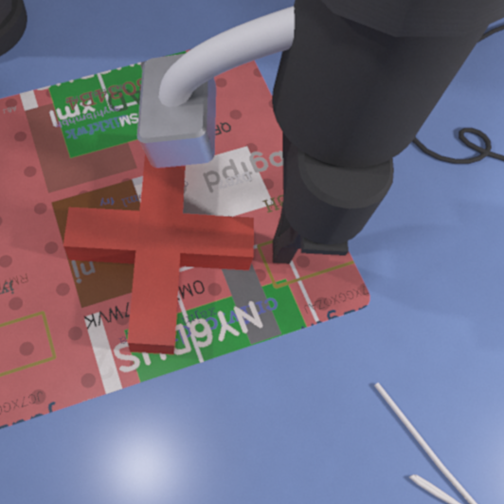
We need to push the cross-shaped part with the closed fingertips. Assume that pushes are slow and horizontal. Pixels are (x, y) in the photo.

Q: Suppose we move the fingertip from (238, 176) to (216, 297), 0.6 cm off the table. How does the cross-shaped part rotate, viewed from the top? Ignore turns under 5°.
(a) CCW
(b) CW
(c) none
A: b

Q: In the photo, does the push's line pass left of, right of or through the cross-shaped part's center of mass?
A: Right of it

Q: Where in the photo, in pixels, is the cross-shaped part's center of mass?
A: (159, 239)
